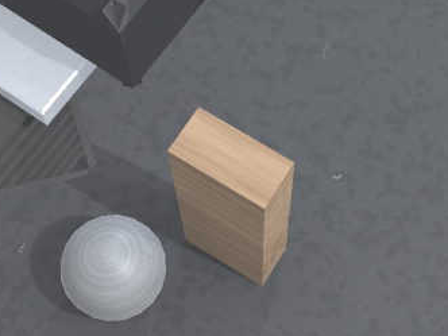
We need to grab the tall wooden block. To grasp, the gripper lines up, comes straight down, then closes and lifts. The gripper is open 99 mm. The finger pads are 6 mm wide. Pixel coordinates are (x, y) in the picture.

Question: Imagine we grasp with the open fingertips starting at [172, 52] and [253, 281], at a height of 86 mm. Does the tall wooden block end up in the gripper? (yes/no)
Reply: no
